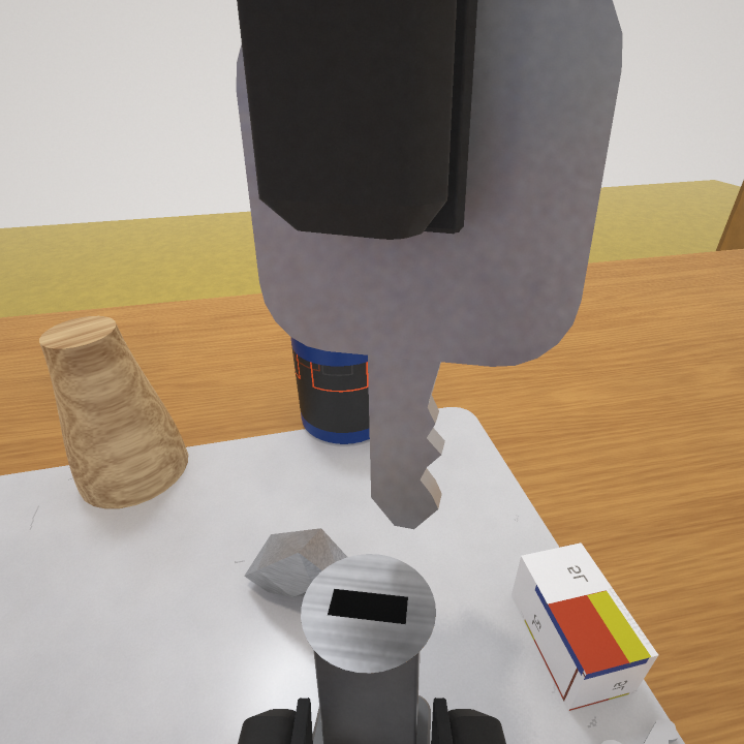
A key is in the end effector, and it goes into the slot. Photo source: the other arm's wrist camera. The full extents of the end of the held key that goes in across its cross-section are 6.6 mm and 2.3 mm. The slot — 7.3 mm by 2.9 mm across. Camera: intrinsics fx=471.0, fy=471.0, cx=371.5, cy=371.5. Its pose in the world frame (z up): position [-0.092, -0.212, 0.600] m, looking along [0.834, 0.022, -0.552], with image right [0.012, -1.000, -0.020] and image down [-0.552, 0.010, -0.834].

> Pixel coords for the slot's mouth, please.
(368, 606)

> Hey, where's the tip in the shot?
(406, 519)

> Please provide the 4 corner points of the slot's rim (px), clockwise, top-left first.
(334, 589), (408, 597), (405, 624), (327, 615)

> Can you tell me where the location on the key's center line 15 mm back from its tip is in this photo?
(408, 385)

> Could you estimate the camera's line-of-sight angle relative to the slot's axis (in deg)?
38.6

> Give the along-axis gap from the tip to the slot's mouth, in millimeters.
5.3

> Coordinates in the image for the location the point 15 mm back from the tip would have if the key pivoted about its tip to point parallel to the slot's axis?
(408, 385)

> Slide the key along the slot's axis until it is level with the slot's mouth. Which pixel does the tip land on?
(406, 558)

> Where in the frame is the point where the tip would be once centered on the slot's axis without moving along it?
(367, 565)

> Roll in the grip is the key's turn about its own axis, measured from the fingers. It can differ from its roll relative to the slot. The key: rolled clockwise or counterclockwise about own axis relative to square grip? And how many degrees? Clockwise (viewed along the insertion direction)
19.4° counterclockwise

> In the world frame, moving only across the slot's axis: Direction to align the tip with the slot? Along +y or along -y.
+y

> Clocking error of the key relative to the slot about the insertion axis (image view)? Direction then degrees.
CW 7.6 deg

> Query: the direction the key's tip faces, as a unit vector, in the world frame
[-0.15, 0.00, -0.99]

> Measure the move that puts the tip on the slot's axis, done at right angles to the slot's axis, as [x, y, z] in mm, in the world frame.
[-5.7, 3.8, 0.9]

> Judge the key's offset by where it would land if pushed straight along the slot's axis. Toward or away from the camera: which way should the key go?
Toward the camera

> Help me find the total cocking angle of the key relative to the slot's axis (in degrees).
0.0
